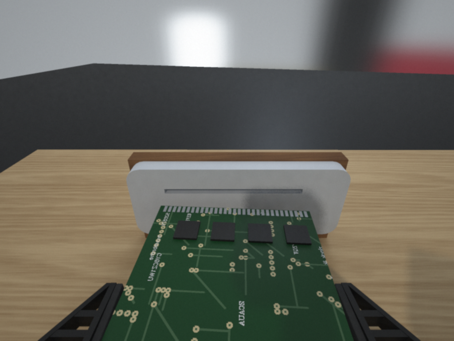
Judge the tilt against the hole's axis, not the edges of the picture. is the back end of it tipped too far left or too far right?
left
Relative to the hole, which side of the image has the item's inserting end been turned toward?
Right
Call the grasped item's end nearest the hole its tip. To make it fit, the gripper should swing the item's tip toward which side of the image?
Left
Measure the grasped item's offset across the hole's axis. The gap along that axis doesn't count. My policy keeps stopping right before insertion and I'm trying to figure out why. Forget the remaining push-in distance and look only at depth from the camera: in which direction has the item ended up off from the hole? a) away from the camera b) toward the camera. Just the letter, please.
a
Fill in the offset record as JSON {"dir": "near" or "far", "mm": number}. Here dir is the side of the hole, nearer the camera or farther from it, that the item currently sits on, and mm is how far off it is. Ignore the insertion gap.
{"dir": "far", "mm": 2}
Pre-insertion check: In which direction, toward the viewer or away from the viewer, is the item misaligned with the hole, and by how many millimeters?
Away from the viewer, 2 mm
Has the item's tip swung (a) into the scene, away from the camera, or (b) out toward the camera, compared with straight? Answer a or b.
b
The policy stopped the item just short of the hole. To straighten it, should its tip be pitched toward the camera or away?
Its tip should be pitched away from the camera.
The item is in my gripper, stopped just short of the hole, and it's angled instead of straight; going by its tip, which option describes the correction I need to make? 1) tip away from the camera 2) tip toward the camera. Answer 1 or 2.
1
